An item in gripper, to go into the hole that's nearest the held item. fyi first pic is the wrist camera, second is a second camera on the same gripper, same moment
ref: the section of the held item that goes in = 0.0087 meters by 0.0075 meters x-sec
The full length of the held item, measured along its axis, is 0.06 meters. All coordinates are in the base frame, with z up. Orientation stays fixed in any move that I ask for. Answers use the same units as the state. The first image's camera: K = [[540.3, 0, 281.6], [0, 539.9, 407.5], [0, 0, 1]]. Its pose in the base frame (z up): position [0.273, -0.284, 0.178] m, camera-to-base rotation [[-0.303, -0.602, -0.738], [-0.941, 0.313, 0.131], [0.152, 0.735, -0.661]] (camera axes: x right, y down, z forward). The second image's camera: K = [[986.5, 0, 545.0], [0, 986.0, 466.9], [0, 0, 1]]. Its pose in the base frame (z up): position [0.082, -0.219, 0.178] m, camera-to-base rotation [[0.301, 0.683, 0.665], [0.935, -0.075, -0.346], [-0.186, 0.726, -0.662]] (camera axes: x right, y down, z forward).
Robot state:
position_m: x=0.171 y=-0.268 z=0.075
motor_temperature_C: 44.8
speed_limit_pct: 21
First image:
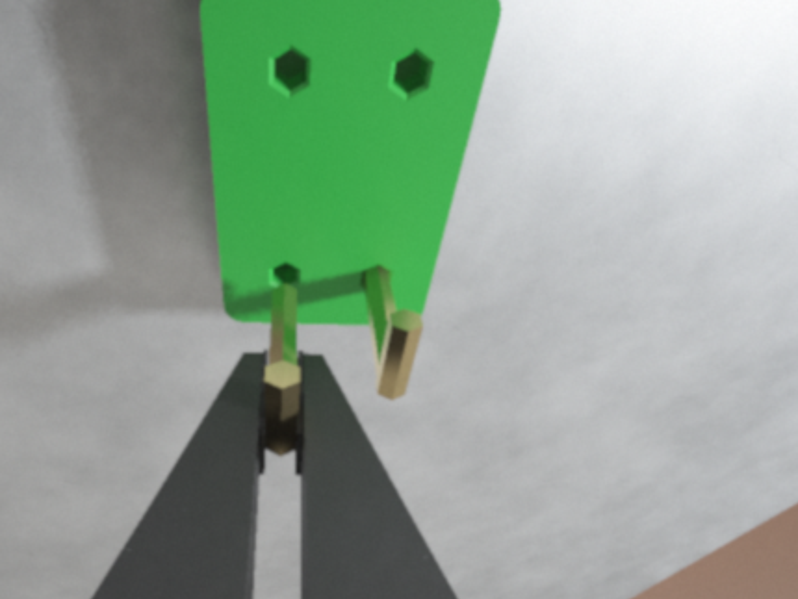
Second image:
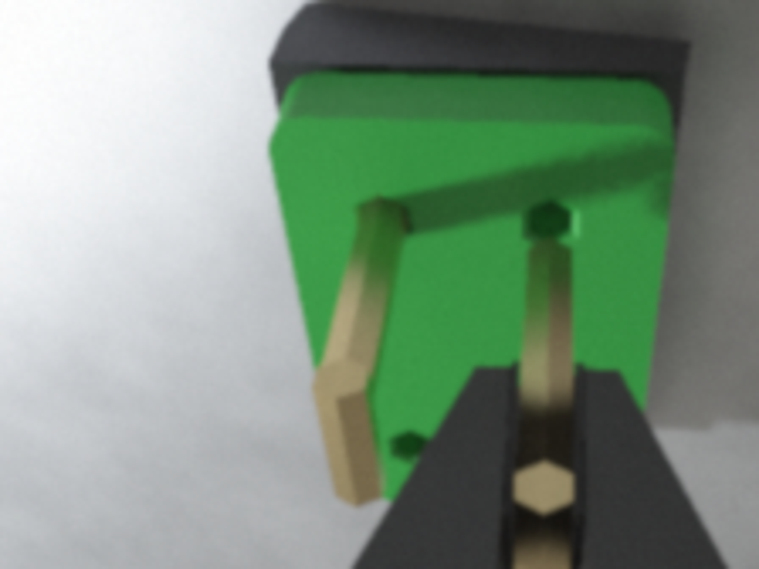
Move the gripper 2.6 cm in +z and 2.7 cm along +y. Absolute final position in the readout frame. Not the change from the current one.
x=0.171 y=-0.241 z=0.101
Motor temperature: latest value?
44.8 C
